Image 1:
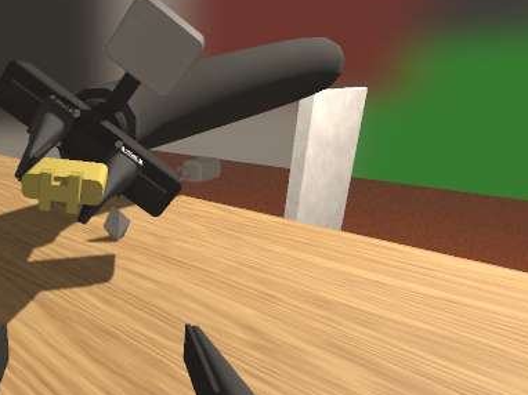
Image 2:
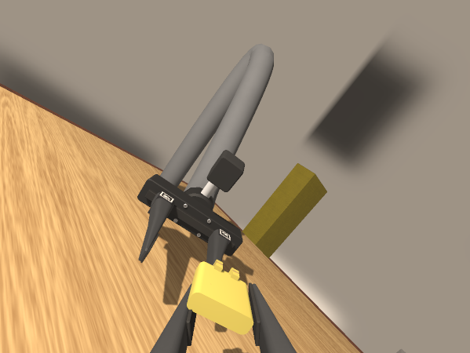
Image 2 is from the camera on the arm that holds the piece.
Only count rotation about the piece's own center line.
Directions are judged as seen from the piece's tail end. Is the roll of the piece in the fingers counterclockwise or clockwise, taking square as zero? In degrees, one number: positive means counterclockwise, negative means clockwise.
-30
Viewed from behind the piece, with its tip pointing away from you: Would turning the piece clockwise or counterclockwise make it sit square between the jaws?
counterclockwise
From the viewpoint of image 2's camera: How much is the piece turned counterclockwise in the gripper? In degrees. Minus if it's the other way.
-30
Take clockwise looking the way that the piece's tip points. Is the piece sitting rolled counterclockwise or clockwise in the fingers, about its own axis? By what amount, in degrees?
30° clockwise
